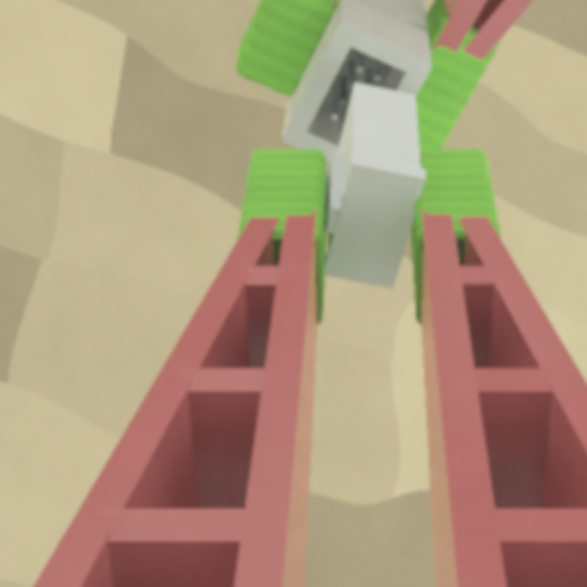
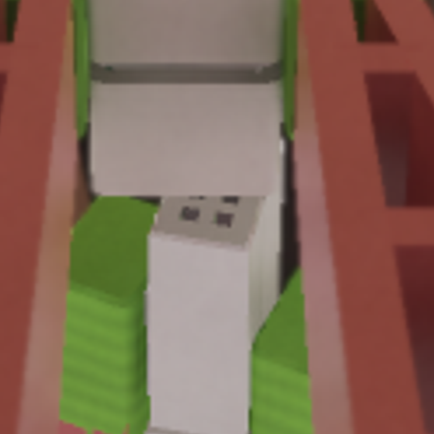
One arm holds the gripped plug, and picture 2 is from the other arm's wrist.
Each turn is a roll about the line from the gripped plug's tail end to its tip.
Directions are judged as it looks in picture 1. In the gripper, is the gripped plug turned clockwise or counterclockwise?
clockwise
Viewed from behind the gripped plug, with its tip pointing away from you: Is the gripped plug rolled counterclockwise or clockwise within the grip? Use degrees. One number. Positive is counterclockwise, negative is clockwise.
-13
